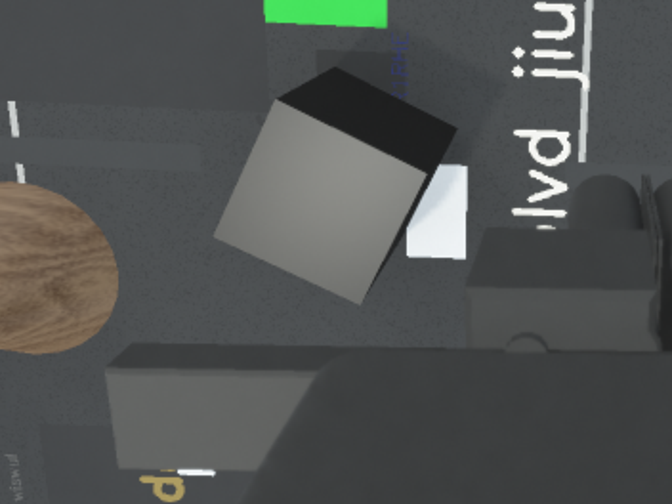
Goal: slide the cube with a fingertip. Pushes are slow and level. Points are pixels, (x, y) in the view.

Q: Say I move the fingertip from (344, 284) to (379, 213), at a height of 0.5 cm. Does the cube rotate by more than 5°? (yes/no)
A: yes
